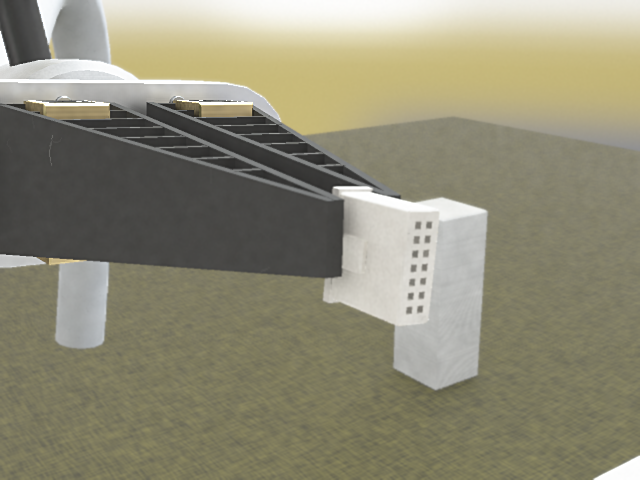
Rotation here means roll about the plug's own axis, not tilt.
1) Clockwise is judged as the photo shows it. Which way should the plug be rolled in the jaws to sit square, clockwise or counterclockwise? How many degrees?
counterclockwise, 3°
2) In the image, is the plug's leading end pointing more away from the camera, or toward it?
toward
